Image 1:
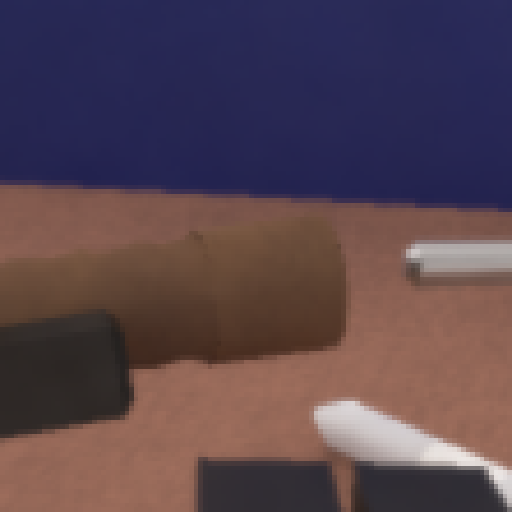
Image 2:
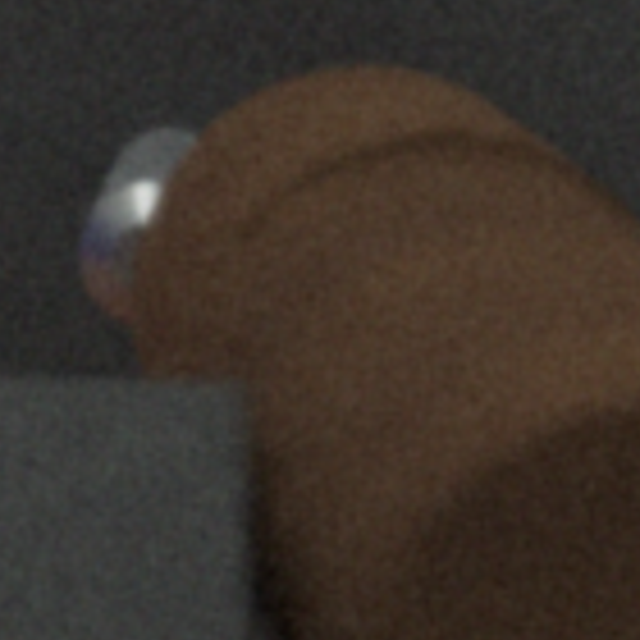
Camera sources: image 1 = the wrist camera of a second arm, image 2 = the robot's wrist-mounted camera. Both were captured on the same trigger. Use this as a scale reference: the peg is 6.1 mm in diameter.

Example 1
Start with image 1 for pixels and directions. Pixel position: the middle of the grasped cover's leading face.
[327, 281]
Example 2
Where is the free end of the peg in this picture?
[405, 265]
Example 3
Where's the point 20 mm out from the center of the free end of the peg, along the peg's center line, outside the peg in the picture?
[261, 269]
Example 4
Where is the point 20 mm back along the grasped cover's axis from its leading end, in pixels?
[180, 301]
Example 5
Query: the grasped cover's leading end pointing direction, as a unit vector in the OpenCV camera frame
[0.97, -0.16, 0.20]
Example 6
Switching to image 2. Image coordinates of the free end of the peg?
[151, 259]
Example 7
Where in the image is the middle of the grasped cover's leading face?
[359, 296]
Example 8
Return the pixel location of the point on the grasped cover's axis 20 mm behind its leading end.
[453, 411]
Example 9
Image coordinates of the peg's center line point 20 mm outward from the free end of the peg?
[139, 311]
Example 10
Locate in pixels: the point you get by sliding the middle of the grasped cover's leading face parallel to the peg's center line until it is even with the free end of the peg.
[348, 265]
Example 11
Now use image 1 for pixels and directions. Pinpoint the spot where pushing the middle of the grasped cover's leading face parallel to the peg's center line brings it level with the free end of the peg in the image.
[419, 279]
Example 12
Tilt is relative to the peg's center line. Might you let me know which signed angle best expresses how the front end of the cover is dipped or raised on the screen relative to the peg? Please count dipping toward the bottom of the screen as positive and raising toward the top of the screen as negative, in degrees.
-6°
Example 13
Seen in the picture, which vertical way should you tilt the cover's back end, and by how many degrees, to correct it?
Up, 6°
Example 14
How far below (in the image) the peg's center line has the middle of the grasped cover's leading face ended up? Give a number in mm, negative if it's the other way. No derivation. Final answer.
+2
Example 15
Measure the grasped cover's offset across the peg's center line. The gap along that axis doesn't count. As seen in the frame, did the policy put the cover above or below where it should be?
Below
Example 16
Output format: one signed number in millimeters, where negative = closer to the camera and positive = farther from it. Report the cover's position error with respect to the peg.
-8
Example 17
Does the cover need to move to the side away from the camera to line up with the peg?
Yes
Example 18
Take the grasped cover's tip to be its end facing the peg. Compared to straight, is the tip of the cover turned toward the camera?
No
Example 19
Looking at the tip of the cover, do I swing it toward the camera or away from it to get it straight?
Toward
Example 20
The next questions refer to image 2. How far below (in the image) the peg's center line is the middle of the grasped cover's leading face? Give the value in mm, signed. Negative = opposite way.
0
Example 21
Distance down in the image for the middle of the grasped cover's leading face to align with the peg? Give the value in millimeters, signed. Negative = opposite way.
0
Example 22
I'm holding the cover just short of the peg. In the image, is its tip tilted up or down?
Up
